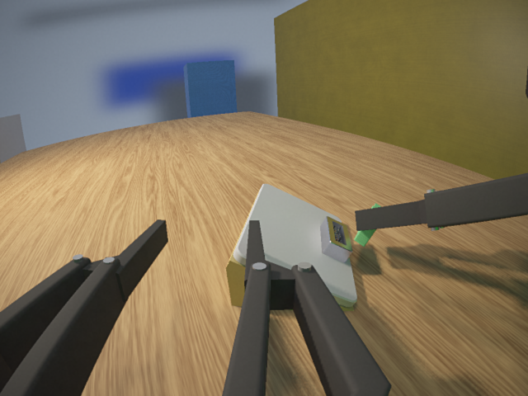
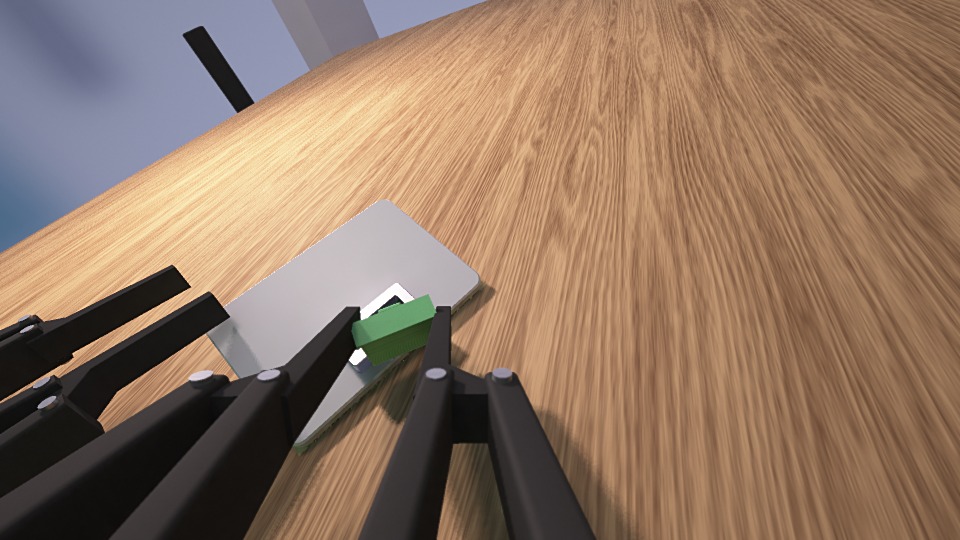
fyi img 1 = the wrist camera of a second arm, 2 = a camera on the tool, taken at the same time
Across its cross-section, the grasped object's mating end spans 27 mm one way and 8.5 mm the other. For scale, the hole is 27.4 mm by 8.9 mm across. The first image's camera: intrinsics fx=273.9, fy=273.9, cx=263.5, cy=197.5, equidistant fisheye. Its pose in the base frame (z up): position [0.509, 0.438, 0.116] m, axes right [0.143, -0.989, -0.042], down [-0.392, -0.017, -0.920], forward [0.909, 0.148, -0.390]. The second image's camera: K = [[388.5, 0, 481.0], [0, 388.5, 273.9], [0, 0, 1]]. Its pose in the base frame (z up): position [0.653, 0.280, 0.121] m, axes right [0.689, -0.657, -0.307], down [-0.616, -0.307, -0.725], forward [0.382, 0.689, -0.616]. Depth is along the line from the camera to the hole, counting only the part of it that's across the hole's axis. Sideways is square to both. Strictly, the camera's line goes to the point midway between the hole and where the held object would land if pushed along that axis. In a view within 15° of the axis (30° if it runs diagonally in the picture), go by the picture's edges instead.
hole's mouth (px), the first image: (339, 232)
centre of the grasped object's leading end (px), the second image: (403, 343)
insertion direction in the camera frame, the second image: [-0.02, 0.51, 0.86]
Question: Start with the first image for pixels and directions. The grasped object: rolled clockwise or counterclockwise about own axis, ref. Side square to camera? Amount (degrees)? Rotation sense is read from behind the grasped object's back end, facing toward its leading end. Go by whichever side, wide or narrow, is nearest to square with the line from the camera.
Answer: 4 deg counterclockwise
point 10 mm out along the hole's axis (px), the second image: (371, 311)
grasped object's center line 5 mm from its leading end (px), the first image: (365, 231)
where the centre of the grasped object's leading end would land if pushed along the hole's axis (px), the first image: (358, 241)
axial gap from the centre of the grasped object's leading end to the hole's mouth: 4.0 mm
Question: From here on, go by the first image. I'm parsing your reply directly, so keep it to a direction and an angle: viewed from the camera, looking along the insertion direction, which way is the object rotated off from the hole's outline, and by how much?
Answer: clockwise 22°
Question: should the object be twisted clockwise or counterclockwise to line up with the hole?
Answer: counterclockwise
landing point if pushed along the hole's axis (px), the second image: (405, 346)
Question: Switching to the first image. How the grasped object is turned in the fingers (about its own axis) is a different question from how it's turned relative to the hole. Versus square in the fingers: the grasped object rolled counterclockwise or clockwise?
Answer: counterclockwise
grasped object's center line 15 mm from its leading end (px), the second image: (397, 328)
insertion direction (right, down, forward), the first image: [-0.40, 0.82, 0.42]
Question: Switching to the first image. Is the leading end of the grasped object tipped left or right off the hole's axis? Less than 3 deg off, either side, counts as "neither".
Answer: neither
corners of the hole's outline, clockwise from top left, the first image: (332, 220), (342, 225), (346, 245), (335, 240)
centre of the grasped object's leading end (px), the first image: (361, 236)
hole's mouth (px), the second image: (376, 321)
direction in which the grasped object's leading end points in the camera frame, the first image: [-0.40, 0.82, 0.42]
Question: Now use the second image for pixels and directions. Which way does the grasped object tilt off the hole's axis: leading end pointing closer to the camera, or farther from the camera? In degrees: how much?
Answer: 0 deg
